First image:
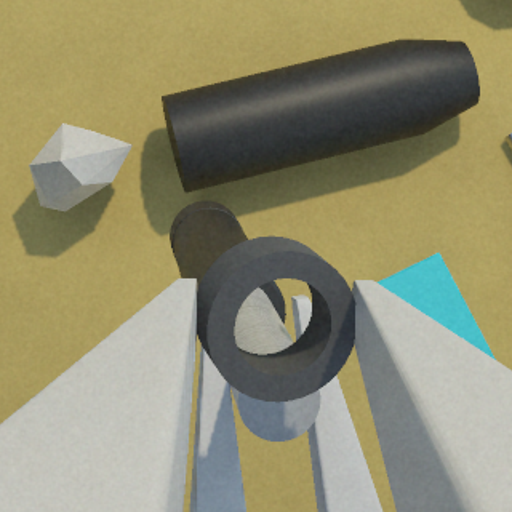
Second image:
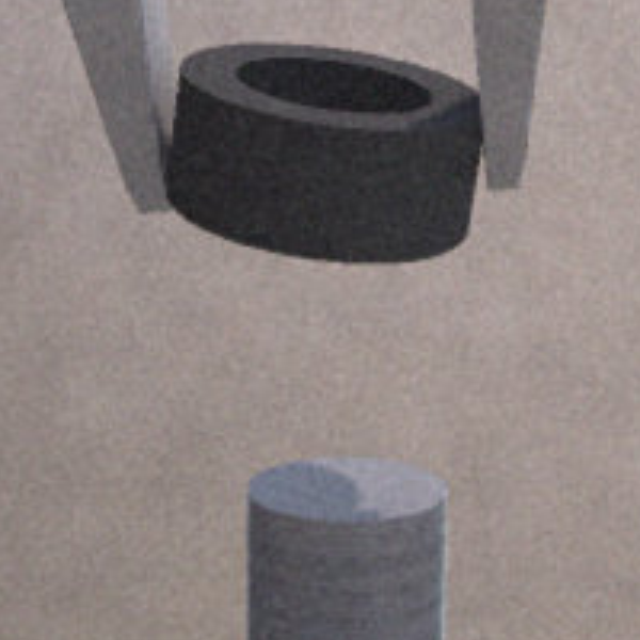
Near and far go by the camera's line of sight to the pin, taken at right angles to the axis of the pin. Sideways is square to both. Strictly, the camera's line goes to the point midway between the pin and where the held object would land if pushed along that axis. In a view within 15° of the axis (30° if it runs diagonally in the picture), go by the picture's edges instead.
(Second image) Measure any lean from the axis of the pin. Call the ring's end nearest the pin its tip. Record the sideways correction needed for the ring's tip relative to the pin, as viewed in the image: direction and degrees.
Right, 7.3°

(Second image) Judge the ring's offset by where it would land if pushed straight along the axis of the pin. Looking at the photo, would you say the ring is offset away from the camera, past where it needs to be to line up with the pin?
Yes

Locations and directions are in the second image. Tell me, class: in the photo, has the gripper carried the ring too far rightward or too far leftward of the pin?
It has carried it too far leftward.

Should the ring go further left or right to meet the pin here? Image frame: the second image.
right

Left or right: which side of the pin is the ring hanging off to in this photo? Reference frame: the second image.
left

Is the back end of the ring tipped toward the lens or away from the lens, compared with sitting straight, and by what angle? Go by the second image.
Toward the lens, 4.3°
